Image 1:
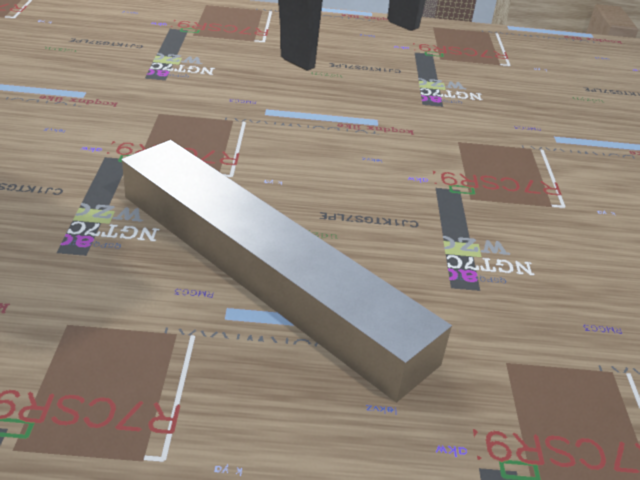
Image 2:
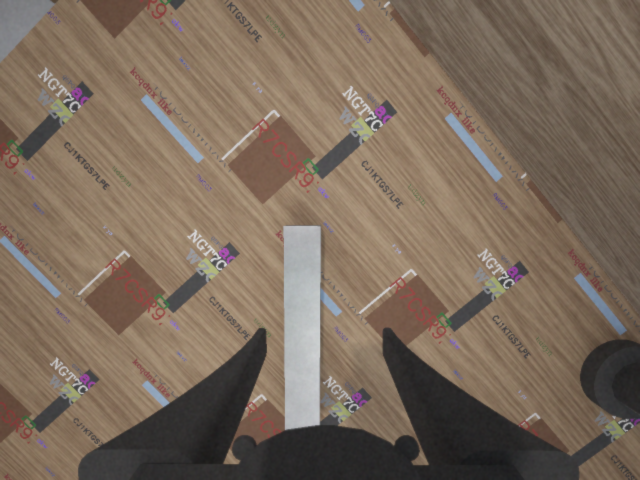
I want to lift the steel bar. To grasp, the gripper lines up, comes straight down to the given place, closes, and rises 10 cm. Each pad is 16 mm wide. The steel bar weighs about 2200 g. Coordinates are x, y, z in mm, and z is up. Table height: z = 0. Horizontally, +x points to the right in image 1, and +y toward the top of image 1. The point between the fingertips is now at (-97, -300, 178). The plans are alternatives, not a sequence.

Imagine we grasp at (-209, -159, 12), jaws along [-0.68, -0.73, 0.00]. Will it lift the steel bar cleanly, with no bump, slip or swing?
No

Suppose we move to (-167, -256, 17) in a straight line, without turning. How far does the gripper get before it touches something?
About 166 mm
